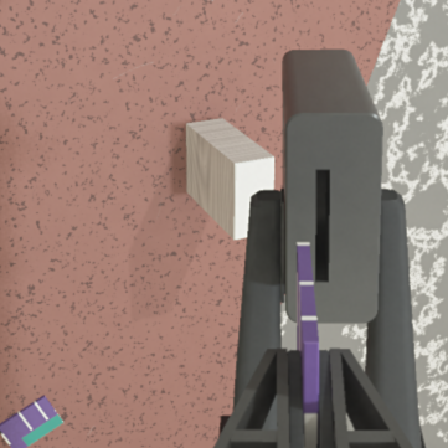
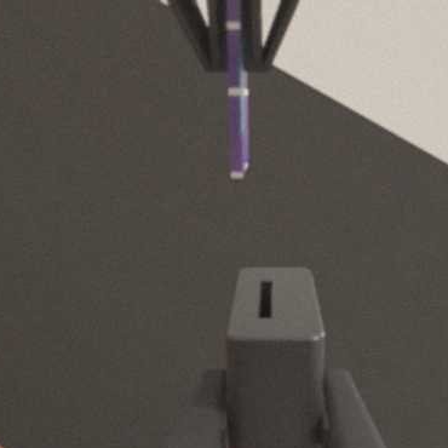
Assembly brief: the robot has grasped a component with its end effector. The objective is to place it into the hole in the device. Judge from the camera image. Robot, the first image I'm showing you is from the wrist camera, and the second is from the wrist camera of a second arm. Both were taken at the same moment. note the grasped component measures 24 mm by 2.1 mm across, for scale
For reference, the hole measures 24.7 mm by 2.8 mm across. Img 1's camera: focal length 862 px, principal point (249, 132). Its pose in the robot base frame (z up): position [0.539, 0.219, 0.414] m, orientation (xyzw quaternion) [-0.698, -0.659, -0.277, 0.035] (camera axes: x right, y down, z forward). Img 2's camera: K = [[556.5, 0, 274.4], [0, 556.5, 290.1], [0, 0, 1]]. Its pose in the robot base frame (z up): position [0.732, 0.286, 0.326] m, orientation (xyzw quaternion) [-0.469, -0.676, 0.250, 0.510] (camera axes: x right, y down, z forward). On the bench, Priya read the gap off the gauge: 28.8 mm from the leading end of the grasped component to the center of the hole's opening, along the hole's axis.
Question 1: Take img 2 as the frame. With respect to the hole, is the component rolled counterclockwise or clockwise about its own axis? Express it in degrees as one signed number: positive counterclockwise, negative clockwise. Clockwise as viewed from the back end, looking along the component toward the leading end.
0
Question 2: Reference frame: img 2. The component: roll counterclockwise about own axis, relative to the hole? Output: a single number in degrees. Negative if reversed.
0
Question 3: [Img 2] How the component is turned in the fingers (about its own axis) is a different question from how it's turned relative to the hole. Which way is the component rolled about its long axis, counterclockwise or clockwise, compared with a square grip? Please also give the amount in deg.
0 degrees
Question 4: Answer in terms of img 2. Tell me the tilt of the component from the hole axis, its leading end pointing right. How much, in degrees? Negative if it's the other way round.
0
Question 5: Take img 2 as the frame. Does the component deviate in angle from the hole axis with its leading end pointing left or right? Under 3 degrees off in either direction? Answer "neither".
neither
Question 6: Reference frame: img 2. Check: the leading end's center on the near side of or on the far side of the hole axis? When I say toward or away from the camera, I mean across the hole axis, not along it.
Near side
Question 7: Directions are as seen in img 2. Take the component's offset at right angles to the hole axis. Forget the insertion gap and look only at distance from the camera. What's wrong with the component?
Too close to the camera.
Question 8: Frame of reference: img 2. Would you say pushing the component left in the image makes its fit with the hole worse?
Yes
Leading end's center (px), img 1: (302, 306)
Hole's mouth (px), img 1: (322, 226)
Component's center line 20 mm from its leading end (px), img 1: (307, 371)
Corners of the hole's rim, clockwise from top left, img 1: (316, 169), (330, 169), (328, 282), (315, 282)
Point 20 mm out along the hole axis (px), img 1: (328, 270)
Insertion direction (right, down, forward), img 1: [0.03, -0.29, 0.96]
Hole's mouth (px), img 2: (265, 297)
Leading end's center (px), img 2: (240, 170)
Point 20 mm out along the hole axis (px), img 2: (265, 210)
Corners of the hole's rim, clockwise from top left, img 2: (260, 280), (272, 280), (271, 318), (257, 318)
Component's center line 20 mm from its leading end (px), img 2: (238, 64)
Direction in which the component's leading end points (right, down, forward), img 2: [0.00, 0.94, 0.33]
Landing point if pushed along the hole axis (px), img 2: (243, 301)
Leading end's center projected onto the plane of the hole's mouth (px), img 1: (298, 238)
